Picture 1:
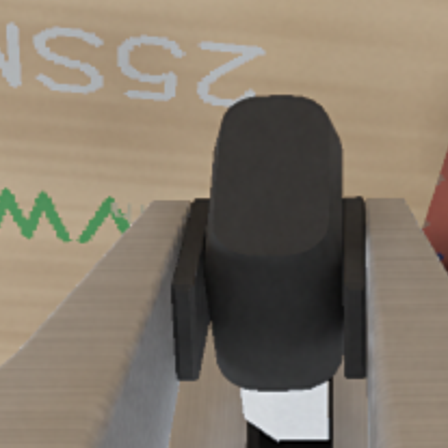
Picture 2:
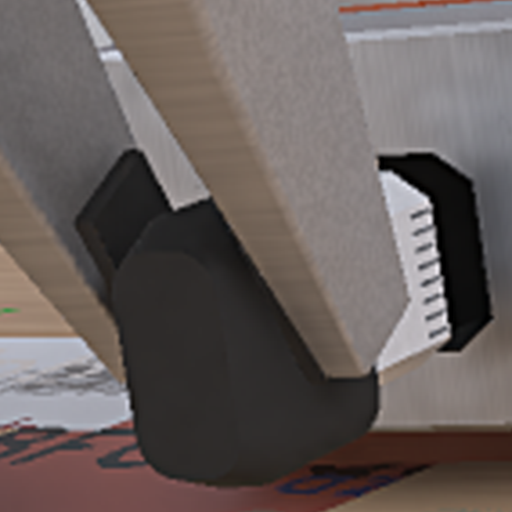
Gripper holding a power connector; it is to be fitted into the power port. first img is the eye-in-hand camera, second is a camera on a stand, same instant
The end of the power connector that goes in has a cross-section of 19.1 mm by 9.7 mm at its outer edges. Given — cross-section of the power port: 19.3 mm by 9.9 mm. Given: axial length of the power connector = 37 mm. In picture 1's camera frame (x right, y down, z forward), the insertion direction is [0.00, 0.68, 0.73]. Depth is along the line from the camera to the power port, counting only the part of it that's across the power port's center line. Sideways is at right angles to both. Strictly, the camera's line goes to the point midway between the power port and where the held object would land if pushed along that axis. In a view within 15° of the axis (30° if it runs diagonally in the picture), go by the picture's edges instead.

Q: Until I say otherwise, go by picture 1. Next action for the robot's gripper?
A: It's lined up and straight, so push it straight in.
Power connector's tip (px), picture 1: (287, 367)
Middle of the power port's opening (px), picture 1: (290, 398)
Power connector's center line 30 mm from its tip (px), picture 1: (276, 215)
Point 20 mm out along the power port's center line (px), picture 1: (284, 310)
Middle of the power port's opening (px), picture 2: (437, 252)
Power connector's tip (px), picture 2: (398, 269)
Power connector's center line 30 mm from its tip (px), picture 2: (222, 346)
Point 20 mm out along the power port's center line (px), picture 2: (327, 299)
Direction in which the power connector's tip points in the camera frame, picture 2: [0.41, -0.19, 0.89]
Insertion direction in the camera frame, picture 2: [0.41, -0.19, 0.89]
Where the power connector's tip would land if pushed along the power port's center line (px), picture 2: (438, 252)
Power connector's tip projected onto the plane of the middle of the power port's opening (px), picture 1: (290, 398)
